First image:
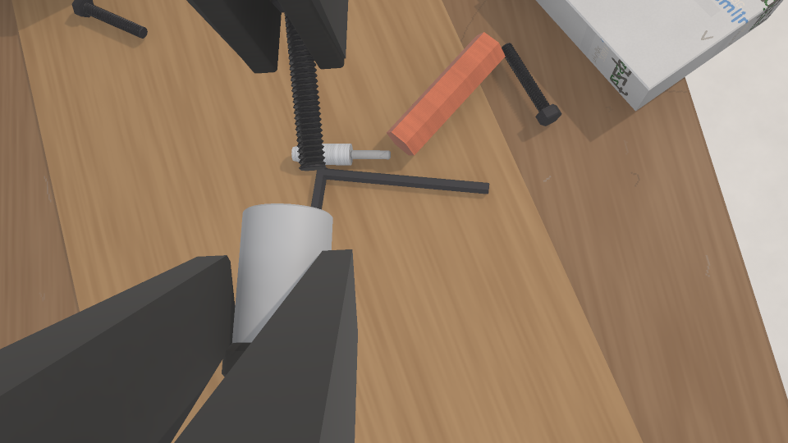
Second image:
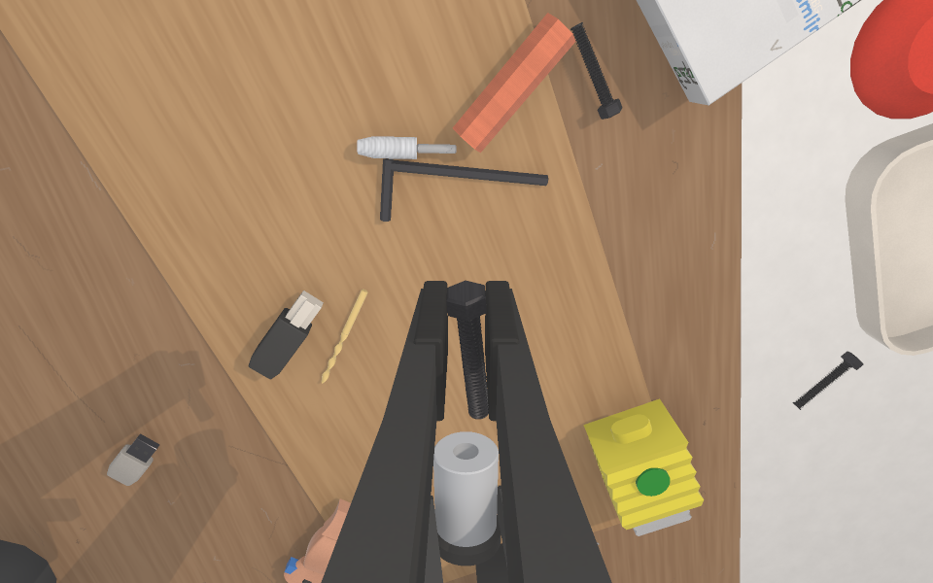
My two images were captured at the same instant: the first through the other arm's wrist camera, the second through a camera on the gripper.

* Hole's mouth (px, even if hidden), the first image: (288, 214)
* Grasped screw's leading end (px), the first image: (312, 168)
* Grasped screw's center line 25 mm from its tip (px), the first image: (301, 55)
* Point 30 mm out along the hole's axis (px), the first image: (296, 82)
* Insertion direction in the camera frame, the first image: [-0.02, 0.97, -0.23]
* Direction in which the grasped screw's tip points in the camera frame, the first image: [0.10, 0.99, -0.05]
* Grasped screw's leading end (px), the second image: (479, 412)
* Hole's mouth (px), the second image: (465, 451)
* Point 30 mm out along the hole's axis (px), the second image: (465, 358)
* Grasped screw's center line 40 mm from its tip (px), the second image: (466, 296)
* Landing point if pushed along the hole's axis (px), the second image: (478, 443)
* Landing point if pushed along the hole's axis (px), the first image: (310, 217)

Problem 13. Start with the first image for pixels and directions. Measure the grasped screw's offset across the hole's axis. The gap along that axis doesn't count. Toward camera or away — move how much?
1.8 mm toward the camera.

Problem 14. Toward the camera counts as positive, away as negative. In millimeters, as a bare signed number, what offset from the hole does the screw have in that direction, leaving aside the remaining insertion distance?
-1.8

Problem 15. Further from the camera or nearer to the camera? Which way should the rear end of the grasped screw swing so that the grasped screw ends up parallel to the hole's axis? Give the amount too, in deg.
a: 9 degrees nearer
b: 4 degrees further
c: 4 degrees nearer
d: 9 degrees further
d

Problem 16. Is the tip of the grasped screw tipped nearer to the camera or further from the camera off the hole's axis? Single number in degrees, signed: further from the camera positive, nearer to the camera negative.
9

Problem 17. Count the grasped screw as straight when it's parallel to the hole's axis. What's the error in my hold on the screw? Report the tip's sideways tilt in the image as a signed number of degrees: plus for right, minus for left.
9°

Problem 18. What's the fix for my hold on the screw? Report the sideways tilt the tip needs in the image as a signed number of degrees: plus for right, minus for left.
-9°

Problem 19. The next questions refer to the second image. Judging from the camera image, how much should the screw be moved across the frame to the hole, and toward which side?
3.7 mm toward the left

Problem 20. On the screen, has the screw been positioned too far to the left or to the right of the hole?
It has been positioned too far to the right.
